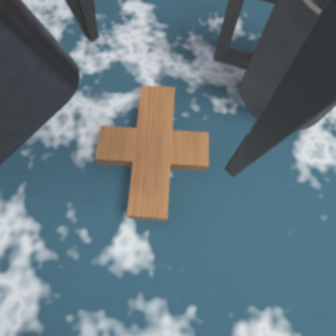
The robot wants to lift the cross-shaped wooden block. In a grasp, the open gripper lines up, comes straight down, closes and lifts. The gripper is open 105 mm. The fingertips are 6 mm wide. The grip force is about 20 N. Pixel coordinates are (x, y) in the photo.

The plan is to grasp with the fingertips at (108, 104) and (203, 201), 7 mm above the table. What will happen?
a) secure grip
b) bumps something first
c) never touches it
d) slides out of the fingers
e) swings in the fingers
a
